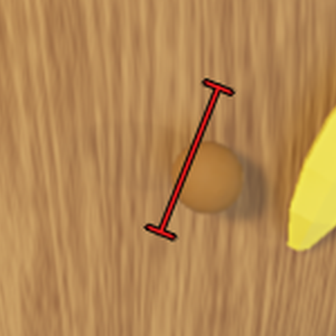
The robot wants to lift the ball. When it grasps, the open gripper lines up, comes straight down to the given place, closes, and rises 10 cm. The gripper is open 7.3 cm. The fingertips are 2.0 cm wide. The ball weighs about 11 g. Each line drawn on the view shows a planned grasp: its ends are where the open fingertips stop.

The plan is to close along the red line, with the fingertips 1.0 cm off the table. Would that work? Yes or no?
Yes
